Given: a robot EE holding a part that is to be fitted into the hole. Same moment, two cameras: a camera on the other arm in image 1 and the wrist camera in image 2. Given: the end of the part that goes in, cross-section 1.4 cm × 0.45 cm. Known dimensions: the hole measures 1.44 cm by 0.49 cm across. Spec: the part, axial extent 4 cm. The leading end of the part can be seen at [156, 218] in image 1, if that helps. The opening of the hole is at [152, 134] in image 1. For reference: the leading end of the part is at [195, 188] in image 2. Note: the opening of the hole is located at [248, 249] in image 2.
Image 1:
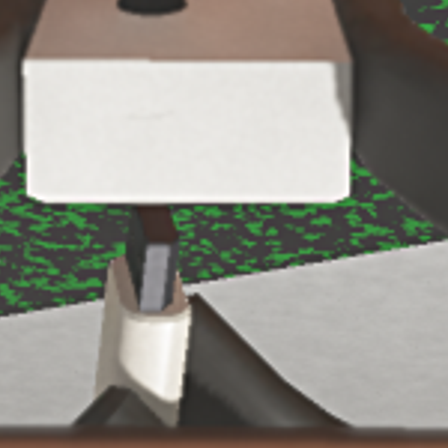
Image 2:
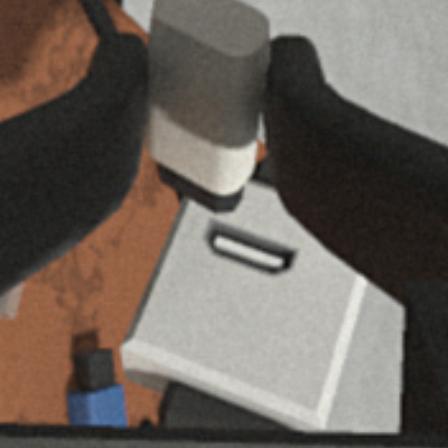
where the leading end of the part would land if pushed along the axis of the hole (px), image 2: [196, 231]
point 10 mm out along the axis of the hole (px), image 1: [152, 213]
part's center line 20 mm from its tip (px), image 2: [202, 109]
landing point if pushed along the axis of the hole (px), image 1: [156, 105]
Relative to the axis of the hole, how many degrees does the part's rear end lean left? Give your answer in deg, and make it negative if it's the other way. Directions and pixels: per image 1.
7
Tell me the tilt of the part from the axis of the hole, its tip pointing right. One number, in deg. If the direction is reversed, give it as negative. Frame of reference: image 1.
7
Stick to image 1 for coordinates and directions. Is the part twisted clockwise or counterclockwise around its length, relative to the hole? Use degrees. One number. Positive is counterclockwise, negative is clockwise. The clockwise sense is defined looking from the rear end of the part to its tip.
-11
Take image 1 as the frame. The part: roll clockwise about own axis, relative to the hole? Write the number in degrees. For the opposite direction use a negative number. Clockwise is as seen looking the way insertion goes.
11
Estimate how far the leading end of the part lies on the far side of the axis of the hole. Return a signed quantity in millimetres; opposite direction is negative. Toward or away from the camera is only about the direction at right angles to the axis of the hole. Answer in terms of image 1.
9.0
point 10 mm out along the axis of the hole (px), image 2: [250, 222]
